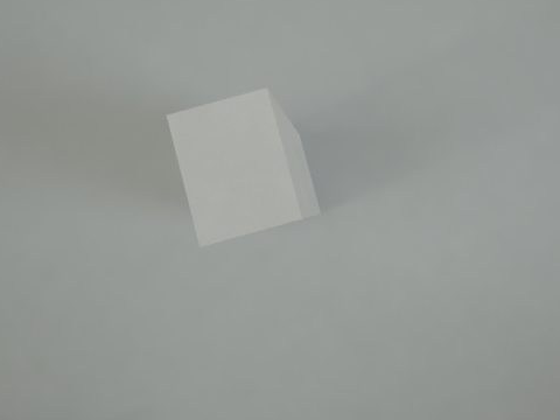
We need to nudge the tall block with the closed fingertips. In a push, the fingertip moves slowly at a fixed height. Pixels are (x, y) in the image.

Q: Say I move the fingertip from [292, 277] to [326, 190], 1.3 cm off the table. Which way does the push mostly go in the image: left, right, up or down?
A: up

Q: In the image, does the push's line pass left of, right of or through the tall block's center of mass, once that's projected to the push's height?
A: Right of it

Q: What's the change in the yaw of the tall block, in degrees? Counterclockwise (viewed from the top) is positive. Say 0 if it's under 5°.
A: 27
